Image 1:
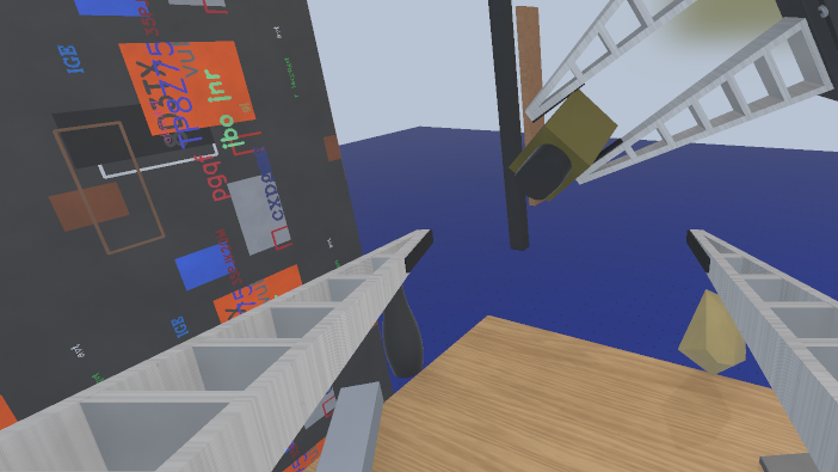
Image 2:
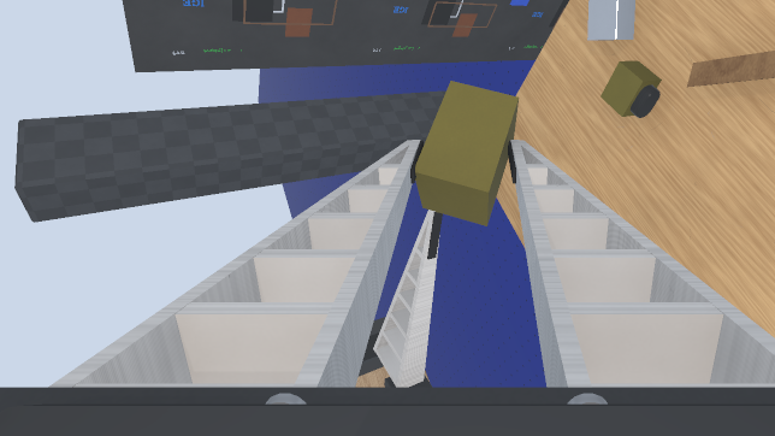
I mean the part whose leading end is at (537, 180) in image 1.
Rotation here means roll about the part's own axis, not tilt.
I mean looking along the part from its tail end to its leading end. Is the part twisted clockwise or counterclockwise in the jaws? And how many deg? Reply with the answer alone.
17 degrees clockwise
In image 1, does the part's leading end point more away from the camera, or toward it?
Toward
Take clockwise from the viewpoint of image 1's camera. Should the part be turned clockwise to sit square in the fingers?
Yes
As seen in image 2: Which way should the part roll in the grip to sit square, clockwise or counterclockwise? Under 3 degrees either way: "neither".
Counterclockwise
